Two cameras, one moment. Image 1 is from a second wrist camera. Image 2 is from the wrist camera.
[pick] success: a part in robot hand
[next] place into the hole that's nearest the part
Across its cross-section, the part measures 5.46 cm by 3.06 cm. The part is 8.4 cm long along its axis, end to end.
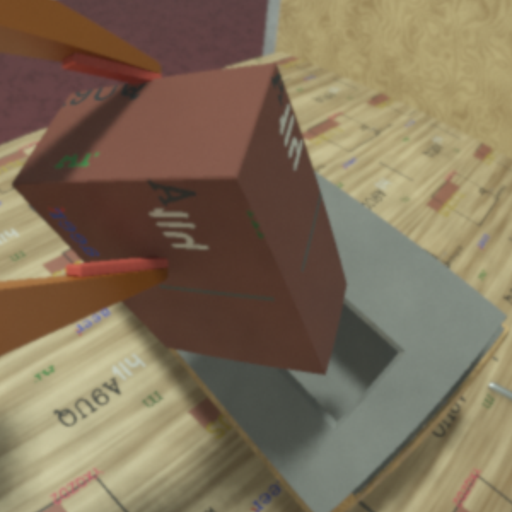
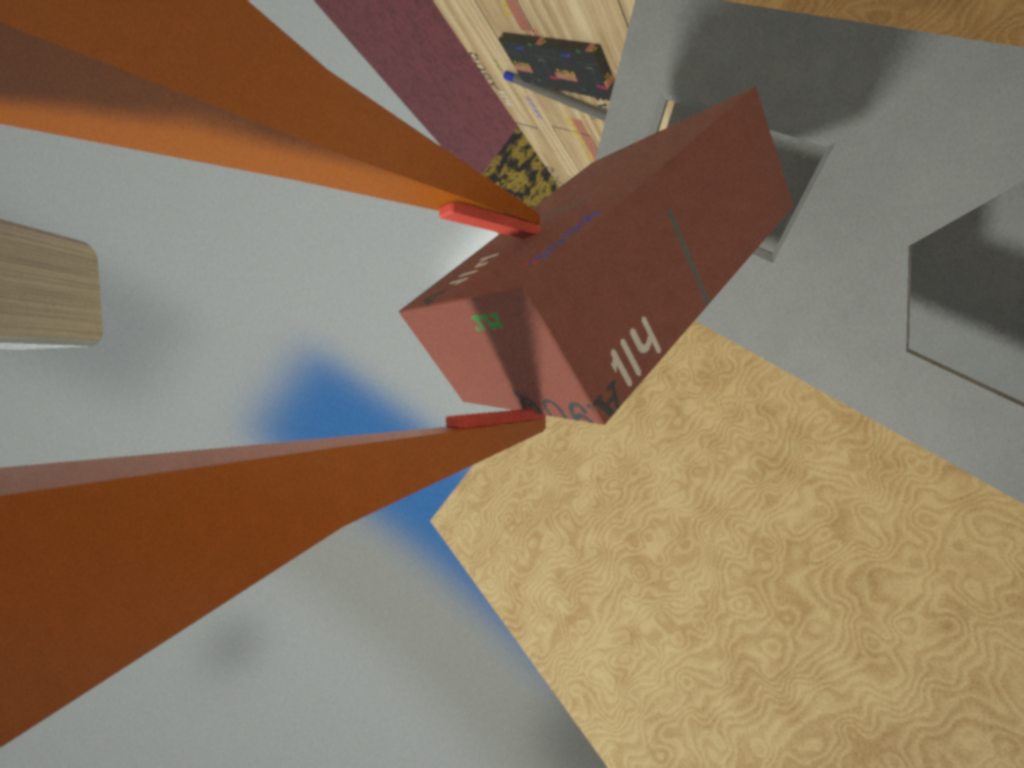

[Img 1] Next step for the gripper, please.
Swing the part's back end 21.8° down in the image and 2.9° away from the camera, pivoting on its tip. Turn it 34.9° clockwise, as seen from its back end. Shift the part 7.5 mm toward the camera. Then push it straight in.
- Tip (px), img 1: (255, 318)
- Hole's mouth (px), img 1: (313, 336)
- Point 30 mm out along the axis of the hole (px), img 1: (281, 328)
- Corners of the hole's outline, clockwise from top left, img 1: (289, 256), (398, 352), (335, 422), (238, 321)
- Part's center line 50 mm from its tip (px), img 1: (197, 224)
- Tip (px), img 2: (681, 181)
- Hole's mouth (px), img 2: (715, 175)
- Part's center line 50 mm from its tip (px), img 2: (577, 275)
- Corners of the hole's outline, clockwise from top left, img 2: (663, 99), (825, 147), (770, 255), (634, 195)
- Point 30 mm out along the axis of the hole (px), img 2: (667, 181)
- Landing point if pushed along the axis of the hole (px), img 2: (737, 173)
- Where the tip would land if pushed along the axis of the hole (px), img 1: (296, 329)
